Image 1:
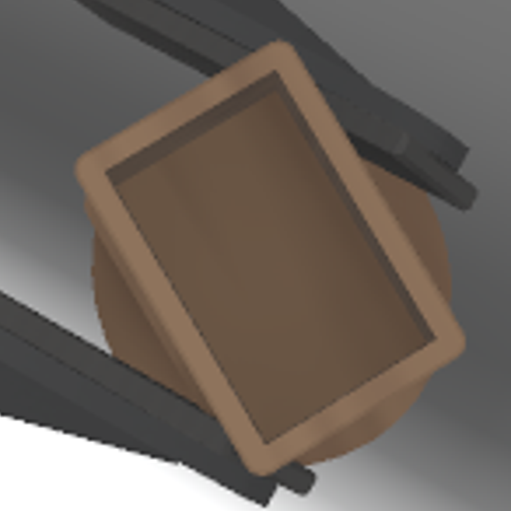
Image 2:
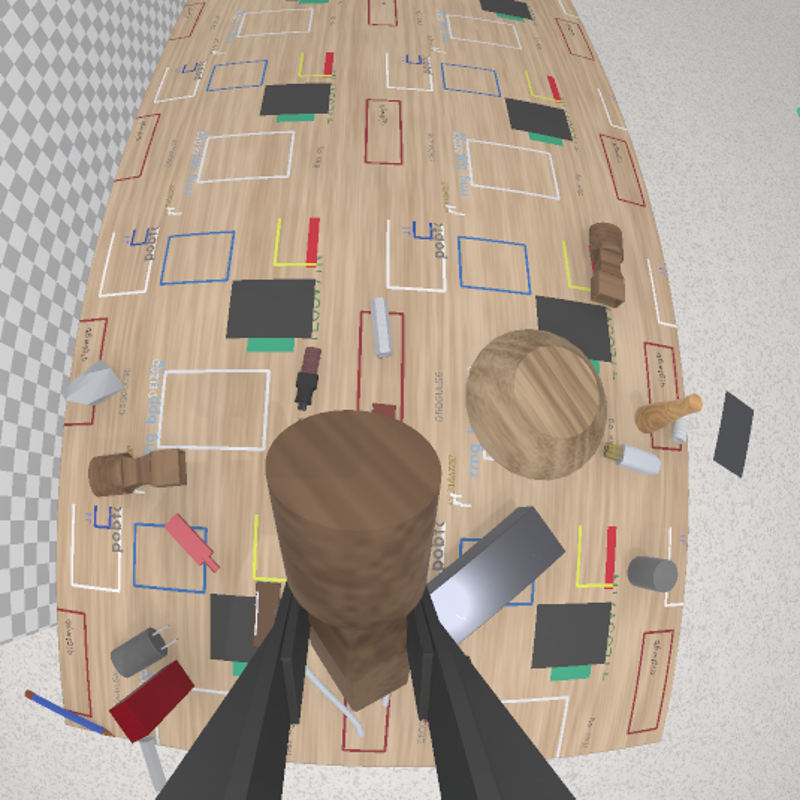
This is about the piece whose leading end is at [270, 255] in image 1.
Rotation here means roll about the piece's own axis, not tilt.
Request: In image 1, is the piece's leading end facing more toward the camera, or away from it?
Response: Toward
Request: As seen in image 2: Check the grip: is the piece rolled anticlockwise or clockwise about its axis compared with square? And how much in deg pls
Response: Anticlockwise, 29°
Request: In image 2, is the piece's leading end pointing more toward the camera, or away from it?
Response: Away
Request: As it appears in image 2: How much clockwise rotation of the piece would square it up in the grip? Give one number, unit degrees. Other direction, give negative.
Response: 29
